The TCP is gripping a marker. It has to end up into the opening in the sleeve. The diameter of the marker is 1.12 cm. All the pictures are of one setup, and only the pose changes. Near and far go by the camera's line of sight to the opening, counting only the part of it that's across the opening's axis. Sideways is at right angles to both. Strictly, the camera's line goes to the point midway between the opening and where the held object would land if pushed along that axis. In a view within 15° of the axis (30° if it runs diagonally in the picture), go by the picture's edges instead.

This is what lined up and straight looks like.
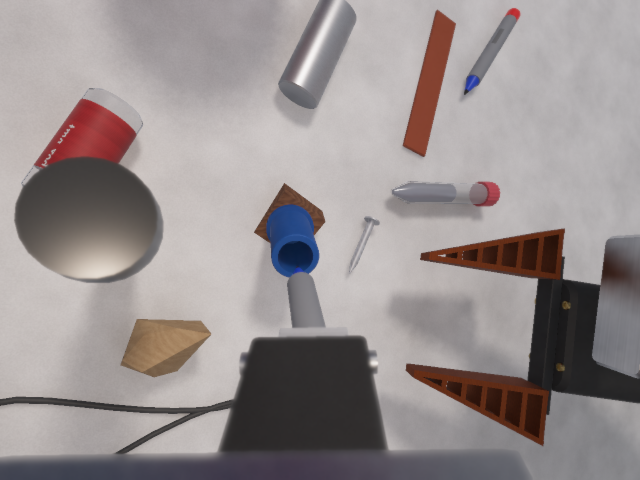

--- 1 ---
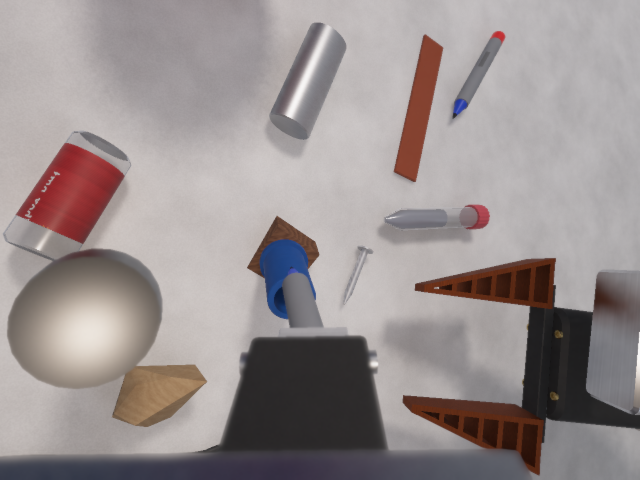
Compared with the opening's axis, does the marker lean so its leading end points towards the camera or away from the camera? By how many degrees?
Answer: 0 degrees

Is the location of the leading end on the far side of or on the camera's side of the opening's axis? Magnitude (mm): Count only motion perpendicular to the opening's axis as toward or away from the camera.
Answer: camera's side, 16.3 mm

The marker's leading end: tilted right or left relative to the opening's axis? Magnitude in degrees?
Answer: 0 degrees

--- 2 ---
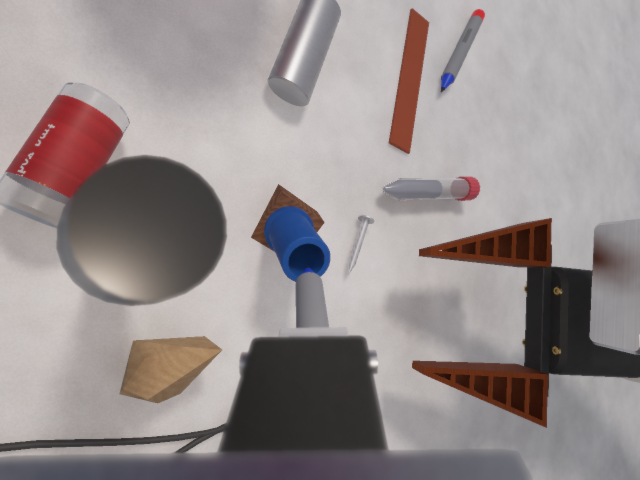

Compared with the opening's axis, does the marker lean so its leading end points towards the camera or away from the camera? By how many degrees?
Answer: away, 5 degrees

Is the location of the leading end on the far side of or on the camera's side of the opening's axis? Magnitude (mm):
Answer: far side, 2.2 mm

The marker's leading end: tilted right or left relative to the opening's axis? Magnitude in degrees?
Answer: right, 11 degrees

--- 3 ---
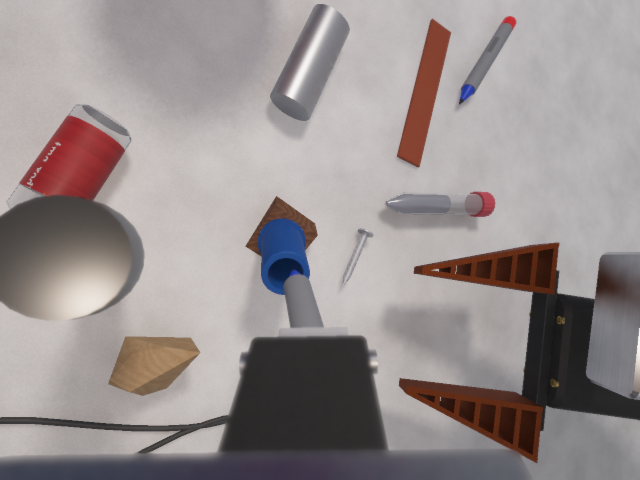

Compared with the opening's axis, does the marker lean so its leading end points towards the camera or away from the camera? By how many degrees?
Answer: away, 1 degree

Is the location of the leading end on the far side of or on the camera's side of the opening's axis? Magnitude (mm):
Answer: camera's side, 5.0 mm

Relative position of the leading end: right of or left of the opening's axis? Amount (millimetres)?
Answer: right, 3.7 mm

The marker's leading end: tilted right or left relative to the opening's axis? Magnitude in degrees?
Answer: left, 2 degrees

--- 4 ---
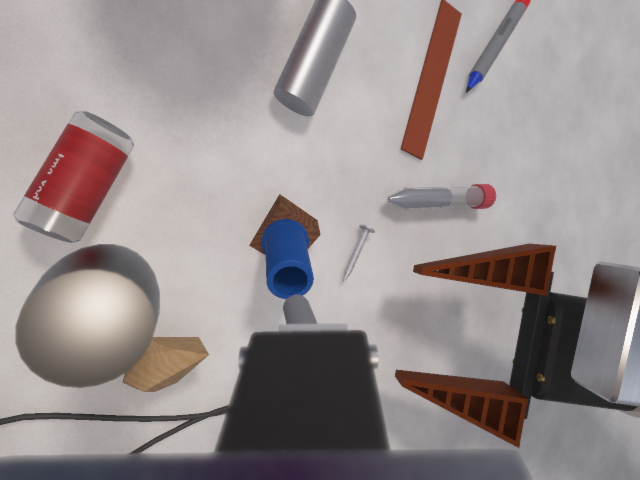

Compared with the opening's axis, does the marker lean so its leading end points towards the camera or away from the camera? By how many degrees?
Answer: away, 16 degrees

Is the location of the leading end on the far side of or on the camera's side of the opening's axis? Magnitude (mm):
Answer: camera's side, 0.1 mm

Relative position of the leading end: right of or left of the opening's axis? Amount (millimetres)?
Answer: 0.0 mm

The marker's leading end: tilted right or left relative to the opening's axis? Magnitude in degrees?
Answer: left, 4 degrees

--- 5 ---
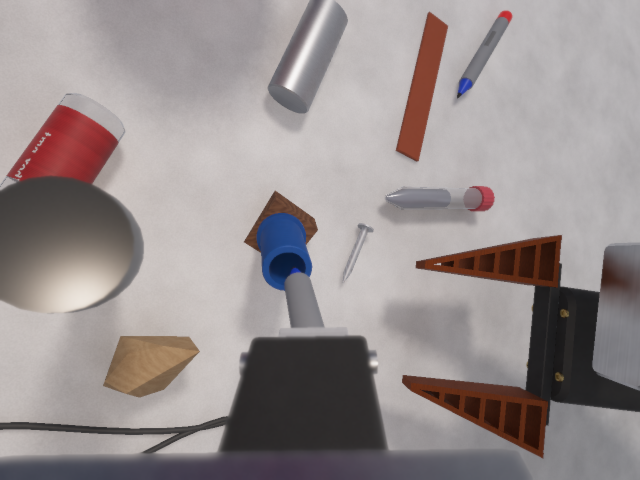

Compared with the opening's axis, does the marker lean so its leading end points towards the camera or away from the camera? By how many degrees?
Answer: 0 degrees

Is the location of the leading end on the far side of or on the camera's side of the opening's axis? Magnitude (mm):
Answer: camera's side, 1.3 mm

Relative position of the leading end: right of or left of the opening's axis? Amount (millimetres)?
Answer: right, 3.0 mm

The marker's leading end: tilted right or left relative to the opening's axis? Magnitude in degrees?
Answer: 0 degrees

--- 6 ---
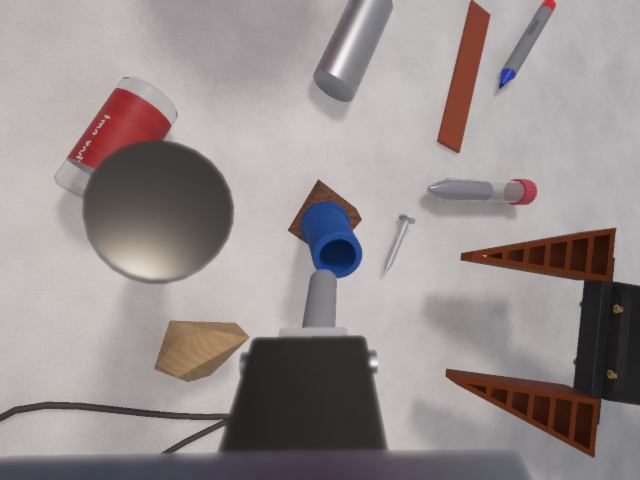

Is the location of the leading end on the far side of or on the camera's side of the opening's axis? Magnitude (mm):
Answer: far side, 0.8 mm

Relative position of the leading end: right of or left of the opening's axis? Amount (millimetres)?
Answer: left, 6.4 mm

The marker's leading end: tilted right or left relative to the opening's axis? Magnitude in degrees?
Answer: right, 10 degrees

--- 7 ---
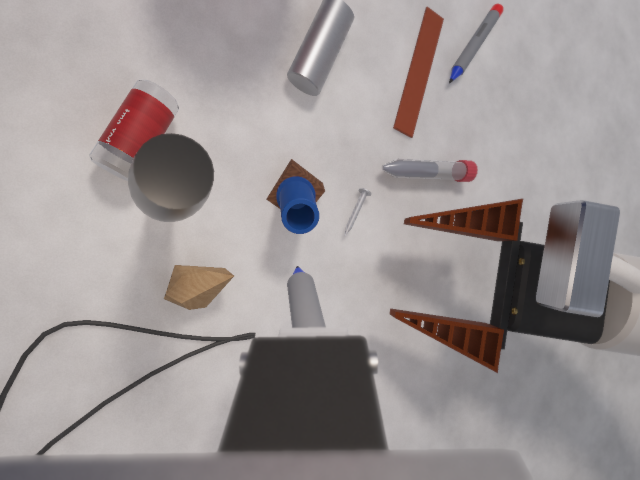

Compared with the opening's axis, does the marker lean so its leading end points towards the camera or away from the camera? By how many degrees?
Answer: away, 3 degrees

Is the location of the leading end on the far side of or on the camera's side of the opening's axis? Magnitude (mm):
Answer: camera's side, 1.1 mm

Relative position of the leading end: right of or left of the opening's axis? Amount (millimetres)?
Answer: left, 6.2 mm

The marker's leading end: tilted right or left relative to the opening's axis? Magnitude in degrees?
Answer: left, 1 degree
